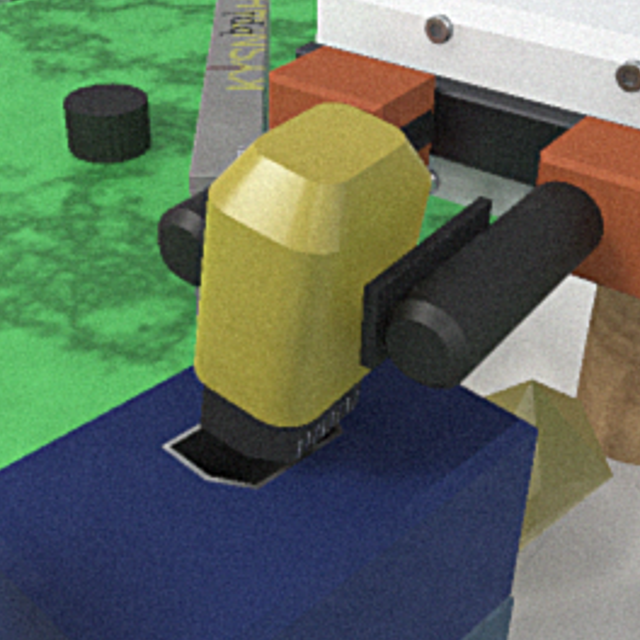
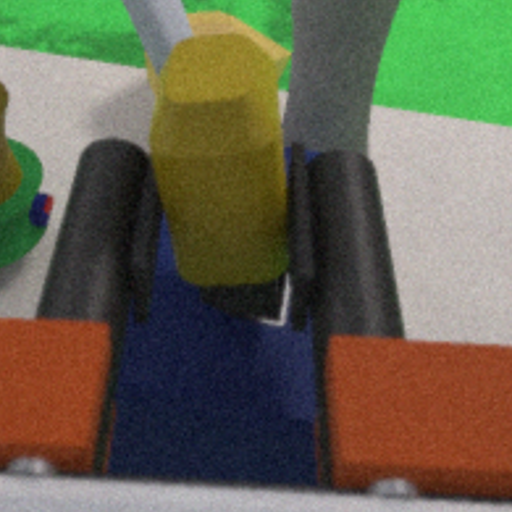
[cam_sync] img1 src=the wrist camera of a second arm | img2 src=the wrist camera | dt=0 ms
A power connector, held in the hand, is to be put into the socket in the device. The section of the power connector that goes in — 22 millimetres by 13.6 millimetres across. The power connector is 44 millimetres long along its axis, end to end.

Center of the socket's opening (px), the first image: (263, 433)
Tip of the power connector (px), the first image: (287, 410)
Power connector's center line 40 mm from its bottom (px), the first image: (326, 171)
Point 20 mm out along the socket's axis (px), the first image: (261, 318)
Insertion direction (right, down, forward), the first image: [-0.01, 0.83, 0.56]
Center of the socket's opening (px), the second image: (250, 268)
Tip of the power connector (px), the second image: (240, 268)
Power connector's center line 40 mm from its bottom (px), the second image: (213, 89)
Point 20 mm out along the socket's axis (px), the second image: (257, 189)
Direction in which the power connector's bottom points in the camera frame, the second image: [0.12, 0.78, 0.62]
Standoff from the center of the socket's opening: 3.2 mm
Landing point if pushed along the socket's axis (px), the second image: (239, 279)
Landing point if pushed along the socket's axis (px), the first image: (287, 427)
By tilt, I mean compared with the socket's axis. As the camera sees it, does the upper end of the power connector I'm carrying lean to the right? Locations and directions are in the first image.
Yes
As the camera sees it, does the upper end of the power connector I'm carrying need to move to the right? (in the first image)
No
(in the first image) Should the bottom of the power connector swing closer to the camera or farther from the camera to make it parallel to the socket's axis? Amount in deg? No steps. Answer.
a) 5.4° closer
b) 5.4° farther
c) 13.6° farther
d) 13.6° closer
a
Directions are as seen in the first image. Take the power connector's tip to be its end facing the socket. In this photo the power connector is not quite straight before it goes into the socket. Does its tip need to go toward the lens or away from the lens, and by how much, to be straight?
Toward the lens, 5.4°
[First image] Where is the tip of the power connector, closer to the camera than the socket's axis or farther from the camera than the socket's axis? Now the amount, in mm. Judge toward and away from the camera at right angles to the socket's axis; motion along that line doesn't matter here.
Farther, 1.2 mm
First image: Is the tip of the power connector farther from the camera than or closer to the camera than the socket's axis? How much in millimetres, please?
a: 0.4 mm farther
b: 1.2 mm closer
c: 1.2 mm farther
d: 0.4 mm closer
c
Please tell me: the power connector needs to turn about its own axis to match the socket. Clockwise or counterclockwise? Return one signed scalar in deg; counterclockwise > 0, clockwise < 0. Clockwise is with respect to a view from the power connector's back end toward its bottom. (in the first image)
-8.9
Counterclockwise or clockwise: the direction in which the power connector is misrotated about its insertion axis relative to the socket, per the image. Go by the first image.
counterclockwise
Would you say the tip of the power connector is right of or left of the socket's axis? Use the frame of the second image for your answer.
Left
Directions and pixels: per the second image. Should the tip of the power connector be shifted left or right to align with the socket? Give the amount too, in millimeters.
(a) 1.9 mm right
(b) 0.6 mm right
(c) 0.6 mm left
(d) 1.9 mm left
a
